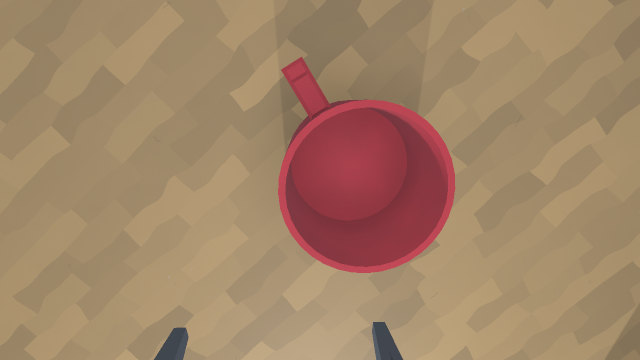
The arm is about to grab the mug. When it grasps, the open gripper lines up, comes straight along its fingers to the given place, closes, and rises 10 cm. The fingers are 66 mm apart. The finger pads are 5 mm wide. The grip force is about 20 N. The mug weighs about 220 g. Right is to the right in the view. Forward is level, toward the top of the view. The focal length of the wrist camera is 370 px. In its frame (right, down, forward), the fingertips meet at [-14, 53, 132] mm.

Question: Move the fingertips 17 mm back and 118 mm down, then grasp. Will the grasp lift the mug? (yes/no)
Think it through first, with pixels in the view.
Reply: Open fingertips: [243, 248] and [340, 246]
Their height above the table: 16 mm
Way in: clear.
Between the pads: nothing. They close 11 mm to the side of it.
Answer: no

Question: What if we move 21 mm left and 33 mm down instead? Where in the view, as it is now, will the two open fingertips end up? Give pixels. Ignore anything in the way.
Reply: [162, 287] and [312, 283]

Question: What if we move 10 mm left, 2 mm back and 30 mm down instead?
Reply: [186, 295] and [338, 291]

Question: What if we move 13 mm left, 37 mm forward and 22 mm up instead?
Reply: [102, 263] and [343, 258]

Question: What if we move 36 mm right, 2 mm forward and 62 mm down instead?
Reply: [294, 254] and [419, 251]

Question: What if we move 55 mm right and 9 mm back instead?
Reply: [341, 351] and [519, 345]

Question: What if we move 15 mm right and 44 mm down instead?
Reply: [248, 275] and [387, 271]
